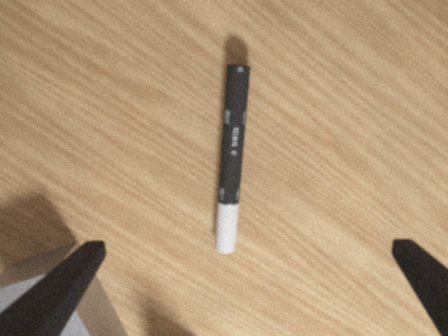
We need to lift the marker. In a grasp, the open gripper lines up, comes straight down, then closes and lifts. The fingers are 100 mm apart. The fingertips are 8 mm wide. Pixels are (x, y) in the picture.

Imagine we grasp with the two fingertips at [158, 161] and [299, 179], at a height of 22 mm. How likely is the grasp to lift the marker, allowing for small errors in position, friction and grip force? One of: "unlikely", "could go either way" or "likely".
unlikely
